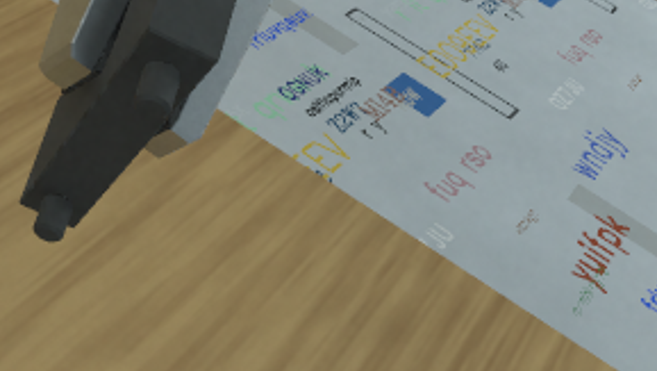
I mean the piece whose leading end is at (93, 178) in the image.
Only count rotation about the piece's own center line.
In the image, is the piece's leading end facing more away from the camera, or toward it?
toward
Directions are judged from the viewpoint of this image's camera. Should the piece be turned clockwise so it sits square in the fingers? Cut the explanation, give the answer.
yes
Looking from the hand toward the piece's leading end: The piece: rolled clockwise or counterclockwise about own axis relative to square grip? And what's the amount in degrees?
14° clockwise
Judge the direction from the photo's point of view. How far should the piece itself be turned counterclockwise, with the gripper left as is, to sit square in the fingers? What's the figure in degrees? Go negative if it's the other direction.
-14
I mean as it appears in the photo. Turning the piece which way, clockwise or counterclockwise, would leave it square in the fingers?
clockwise
